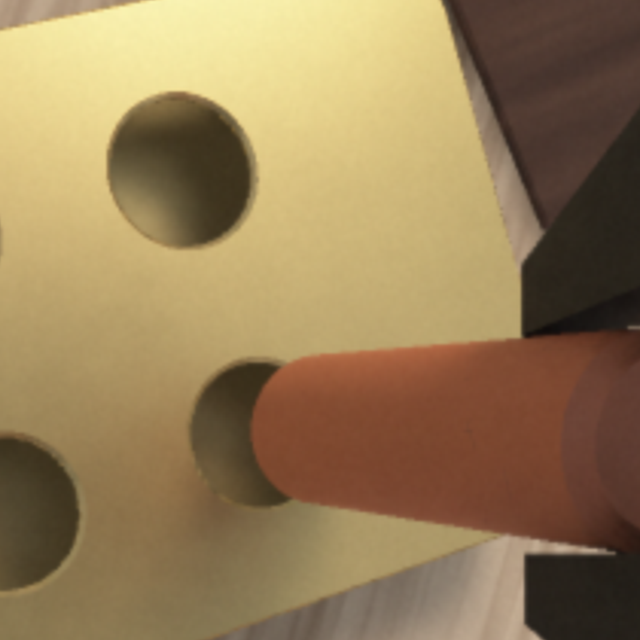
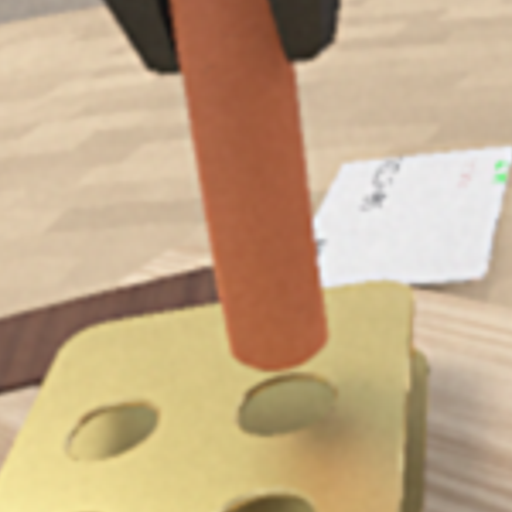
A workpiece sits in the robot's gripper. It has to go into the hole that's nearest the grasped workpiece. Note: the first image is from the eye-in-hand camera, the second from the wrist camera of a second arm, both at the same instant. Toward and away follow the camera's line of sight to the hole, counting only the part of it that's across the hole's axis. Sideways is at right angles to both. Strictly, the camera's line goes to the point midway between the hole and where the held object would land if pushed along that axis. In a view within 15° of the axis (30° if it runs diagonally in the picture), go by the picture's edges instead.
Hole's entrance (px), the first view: (261, 434)
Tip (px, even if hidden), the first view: (315, 429)
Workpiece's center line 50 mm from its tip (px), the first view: (507, 437)
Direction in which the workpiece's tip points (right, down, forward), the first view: [-0.34, -0.09, 0.94]
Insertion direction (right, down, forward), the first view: [-0.33, 0.01, 0.95]
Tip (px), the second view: (280, 349)
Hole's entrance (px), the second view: (284, 402)
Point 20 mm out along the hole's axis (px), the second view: (258, 314)
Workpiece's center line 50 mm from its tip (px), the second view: (243, 104)
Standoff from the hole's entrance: 9.8 mm
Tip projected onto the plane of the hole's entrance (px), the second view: (292, 391)
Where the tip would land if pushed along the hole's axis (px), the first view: (289, 435)
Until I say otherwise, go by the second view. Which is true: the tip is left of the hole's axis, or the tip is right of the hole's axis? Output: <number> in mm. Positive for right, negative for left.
2.2
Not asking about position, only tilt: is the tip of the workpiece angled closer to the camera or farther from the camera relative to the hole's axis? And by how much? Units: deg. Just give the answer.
Farther, 2°
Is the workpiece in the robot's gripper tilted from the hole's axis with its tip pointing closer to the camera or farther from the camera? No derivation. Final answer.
Farther
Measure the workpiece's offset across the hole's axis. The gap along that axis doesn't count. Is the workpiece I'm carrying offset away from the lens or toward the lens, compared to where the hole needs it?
It's offset away from the lens.
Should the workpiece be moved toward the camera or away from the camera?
toward the camera
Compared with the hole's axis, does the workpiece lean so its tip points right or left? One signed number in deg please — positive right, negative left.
-5
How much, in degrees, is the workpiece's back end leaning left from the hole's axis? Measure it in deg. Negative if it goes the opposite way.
-5
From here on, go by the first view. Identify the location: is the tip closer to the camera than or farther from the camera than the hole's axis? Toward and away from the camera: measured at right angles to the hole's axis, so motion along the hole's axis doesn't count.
Farther
